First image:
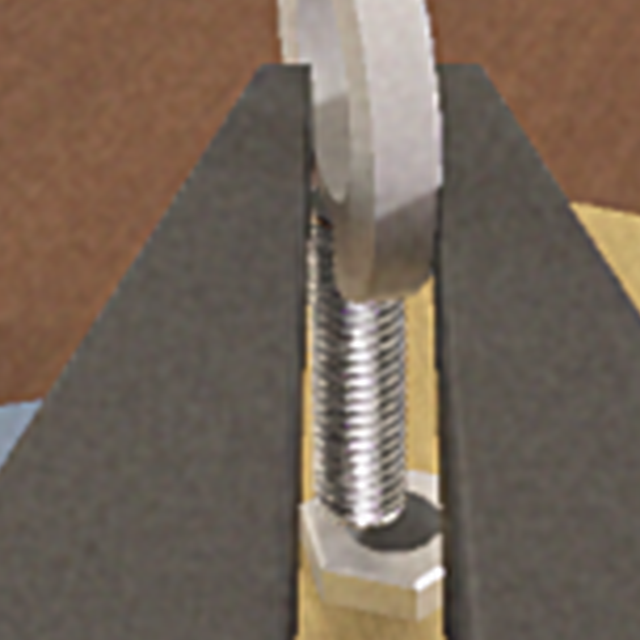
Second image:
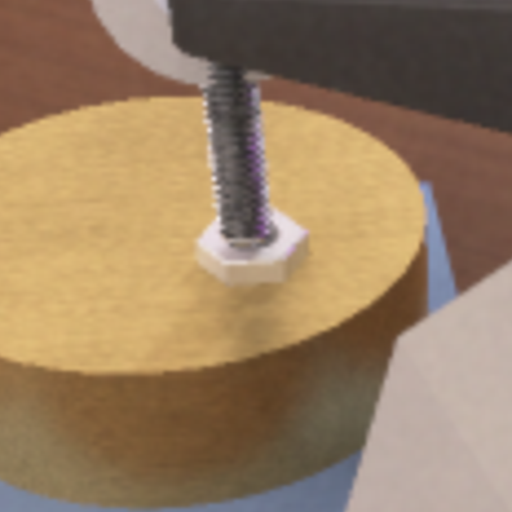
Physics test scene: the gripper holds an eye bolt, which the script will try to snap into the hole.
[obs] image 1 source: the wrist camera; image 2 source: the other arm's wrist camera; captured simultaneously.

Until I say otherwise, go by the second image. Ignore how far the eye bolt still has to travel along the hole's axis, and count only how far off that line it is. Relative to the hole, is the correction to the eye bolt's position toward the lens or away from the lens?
Away from the lens
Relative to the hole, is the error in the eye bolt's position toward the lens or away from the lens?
Toward the lens
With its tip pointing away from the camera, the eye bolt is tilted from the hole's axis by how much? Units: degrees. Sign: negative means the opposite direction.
1
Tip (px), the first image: x=360, y=498
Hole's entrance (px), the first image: x=393, y=520
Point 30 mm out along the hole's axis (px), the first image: x=395, y=224
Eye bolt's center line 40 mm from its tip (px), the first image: x=353, y=87
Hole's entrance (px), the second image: x=251, y=234
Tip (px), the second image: x=245, y=231
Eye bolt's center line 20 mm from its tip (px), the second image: x=232, y=105
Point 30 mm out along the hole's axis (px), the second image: x=232, y=43
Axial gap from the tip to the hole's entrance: 2 mm
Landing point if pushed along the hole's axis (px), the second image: x=247, y=244
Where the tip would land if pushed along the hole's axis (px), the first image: x=360, y=519
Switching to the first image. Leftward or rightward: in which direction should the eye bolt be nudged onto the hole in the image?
Rightward
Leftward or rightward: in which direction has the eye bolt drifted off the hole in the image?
Leftward
